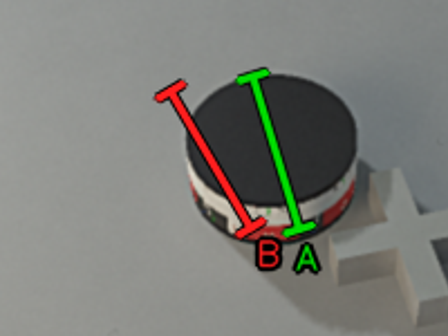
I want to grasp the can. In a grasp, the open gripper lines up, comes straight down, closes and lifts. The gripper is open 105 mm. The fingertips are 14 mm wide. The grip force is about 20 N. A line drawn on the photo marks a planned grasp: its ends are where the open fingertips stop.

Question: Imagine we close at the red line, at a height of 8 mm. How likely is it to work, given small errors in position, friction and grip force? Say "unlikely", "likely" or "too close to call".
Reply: unlikely
